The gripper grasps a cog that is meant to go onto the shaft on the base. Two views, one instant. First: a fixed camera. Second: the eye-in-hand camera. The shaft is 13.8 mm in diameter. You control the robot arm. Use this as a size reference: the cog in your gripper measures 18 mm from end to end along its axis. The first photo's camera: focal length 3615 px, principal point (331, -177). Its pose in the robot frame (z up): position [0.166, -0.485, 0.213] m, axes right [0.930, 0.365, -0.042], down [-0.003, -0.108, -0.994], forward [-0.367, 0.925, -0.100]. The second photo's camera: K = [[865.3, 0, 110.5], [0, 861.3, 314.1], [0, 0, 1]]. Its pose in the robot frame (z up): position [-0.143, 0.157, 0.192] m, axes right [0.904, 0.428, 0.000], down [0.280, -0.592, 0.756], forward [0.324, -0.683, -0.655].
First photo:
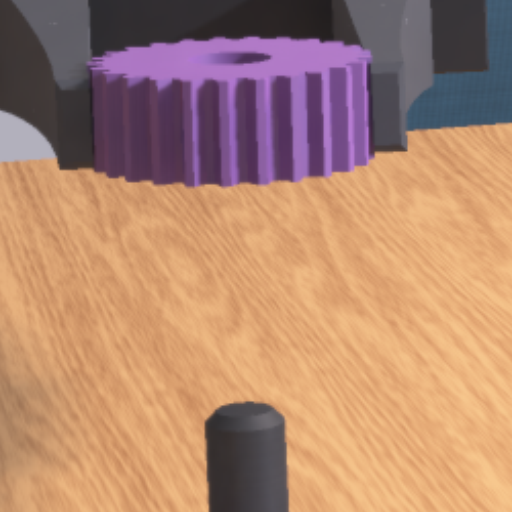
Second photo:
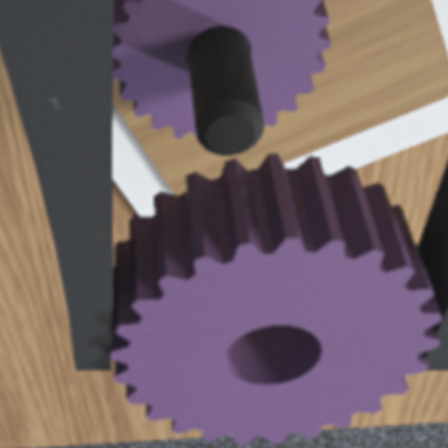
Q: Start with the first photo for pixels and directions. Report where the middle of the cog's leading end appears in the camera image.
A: (233, 160)
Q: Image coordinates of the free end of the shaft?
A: (244, 409)
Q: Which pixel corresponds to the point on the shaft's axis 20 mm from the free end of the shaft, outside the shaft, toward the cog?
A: (239, 294)
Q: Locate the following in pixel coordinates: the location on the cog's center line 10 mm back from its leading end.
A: (231, 102)
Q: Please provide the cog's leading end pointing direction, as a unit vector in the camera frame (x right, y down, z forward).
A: [0.03, 1.00, 0.09]
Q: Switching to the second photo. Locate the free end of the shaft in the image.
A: (230, 135)
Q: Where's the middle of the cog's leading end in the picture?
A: (258, 272)
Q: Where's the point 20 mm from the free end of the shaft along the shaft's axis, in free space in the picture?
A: (240, 202)
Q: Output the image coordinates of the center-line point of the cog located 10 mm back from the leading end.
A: (266, 318)
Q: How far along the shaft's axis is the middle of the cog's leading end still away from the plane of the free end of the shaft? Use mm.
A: 42 mm
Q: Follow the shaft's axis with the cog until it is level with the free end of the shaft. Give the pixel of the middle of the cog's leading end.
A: (234, 116)
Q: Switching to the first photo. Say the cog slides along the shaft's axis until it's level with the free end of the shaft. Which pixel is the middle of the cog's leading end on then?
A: (244, 402)
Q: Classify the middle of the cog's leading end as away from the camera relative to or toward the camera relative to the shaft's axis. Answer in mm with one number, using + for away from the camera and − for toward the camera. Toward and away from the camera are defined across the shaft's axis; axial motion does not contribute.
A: 5
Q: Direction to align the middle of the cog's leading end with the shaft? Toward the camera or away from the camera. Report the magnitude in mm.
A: 5 mm toward
